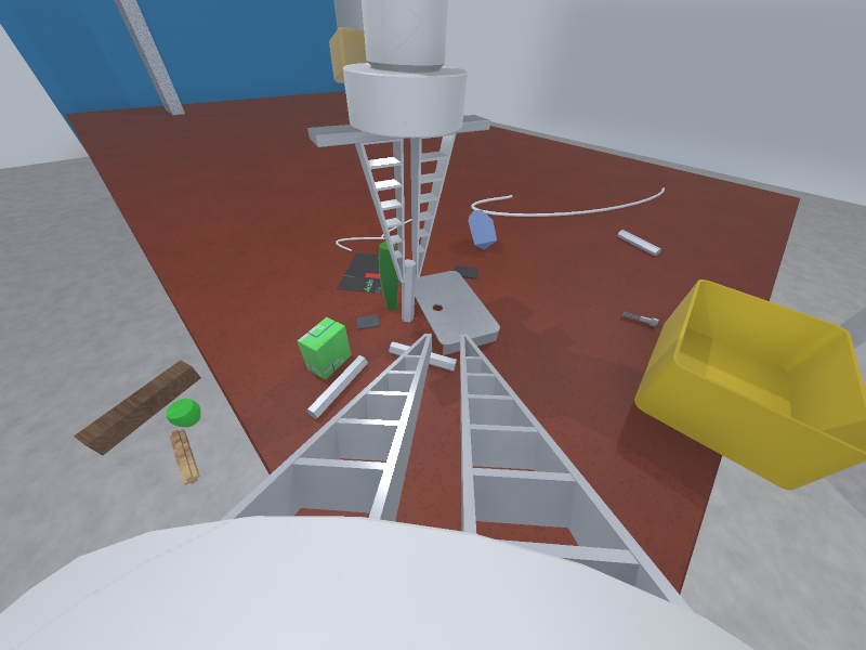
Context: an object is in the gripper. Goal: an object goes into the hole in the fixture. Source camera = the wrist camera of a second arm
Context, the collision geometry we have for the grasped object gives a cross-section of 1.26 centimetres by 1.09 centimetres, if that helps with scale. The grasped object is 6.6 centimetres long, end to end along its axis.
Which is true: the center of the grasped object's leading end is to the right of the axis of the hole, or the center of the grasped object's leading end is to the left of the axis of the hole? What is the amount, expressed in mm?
31.7 mm left
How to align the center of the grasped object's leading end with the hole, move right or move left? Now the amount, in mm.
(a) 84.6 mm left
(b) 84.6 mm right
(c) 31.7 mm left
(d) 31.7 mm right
d
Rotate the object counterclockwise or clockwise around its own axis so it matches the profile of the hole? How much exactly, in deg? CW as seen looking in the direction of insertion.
Hard to tell from this view: probably between 19.0° clockwise and 15.0° counterclockwise. I'd look again from closer, or from another side.
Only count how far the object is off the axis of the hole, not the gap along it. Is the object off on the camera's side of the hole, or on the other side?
the camera's side
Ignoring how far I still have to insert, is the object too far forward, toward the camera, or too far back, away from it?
It's too far forward.
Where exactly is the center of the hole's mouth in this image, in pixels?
(437, 307)
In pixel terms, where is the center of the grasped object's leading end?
(407, 318)
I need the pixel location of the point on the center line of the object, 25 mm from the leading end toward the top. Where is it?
(408, 299)
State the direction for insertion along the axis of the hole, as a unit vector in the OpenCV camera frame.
[-0.03, 0.72, 0.69]
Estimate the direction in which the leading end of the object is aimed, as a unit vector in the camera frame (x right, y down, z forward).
[-0.07, 0.73, 0.68]
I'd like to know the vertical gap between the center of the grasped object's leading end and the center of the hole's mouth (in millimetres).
4.3
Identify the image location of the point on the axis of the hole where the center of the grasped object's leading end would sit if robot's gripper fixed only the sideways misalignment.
(437, 304)
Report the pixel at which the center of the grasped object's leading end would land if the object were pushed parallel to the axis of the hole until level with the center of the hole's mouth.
(407, 321)
